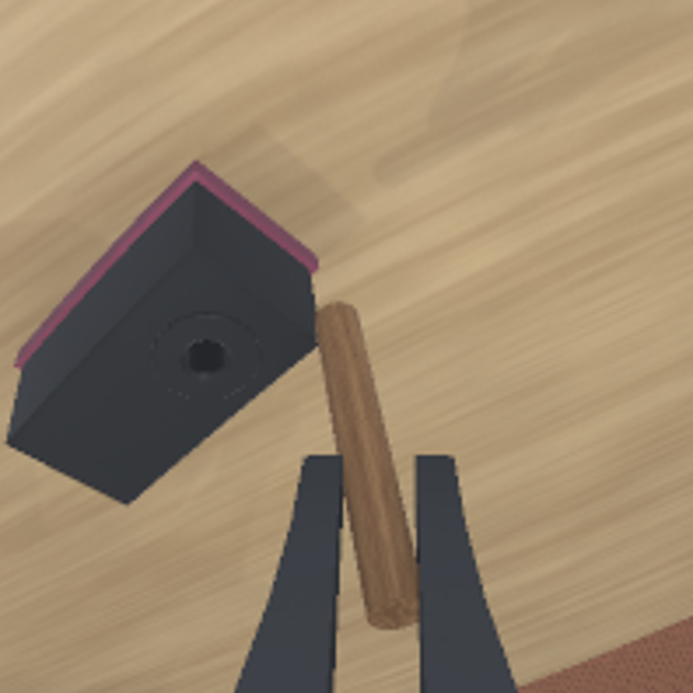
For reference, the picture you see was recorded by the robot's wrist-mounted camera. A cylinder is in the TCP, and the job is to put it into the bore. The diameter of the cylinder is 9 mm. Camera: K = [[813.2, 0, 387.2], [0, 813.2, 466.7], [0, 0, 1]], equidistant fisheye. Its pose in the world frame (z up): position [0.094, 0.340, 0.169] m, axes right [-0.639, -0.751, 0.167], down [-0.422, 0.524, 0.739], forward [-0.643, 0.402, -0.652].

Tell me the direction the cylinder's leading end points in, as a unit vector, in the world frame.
[0.01, 0.00, -1.00]
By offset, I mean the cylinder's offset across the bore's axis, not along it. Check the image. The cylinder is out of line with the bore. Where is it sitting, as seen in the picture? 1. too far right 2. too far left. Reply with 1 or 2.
1
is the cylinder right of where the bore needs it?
yes
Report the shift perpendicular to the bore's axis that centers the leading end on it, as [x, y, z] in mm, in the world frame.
[10.3, 27.6, 0.0]
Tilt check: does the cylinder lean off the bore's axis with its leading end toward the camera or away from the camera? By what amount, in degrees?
0°
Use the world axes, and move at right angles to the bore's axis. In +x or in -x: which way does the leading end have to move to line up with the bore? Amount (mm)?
+x, 10.3 mm
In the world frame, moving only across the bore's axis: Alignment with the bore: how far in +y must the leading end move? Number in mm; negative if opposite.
27.6
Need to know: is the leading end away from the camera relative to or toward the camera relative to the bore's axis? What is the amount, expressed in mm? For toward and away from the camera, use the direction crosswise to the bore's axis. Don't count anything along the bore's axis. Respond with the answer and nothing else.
toward, 10.7 mm
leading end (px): (336, 319)
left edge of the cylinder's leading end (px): (314, 321)
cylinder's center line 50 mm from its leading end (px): (376, 516)
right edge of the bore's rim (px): (227, 357)
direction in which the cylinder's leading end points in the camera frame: [-0.17, -0.74, 0.65]
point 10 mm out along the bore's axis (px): (206, 391)
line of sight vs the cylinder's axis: 39°
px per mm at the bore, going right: 4.7
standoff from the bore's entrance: 4.4 mm
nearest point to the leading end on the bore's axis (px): (206, 373)
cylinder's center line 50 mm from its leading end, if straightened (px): (375, 514)
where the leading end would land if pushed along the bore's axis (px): (333, 306)
